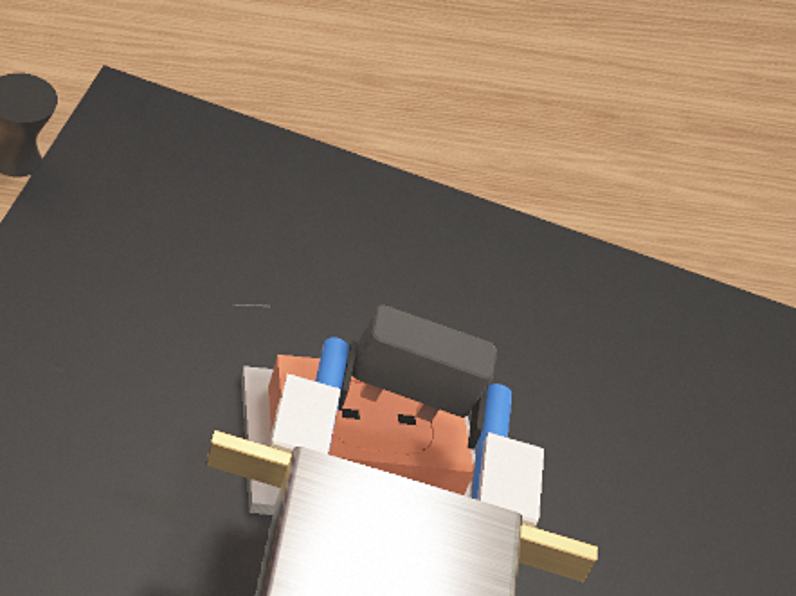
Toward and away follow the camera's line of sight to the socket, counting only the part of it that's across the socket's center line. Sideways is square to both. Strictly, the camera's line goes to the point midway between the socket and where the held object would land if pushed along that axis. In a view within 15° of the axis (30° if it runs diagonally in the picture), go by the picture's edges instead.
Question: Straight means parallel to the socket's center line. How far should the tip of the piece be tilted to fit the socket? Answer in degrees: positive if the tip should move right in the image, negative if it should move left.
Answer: +6°

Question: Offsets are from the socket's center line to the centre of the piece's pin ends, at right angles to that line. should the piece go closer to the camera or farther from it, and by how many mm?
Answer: farther from the camera, 2.5 mm

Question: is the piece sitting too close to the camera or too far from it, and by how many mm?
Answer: too close to the camera, 2.5 mm

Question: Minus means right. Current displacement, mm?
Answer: -4.4 mm

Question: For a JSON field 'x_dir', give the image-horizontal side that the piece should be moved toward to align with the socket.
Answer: left

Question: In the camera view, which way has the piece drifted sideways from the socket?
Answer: To the right

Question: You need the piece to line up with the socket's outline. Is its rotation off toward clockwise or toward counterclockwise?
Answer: It's off toward clockwise.

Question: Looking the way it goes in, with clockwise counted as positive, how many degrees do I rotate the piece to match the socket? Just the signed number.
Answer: -14

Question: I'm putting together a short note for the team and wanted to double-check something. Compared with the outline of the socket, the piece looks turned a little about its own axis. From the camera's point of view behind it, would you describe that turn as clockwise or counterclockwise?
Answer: Clockwise
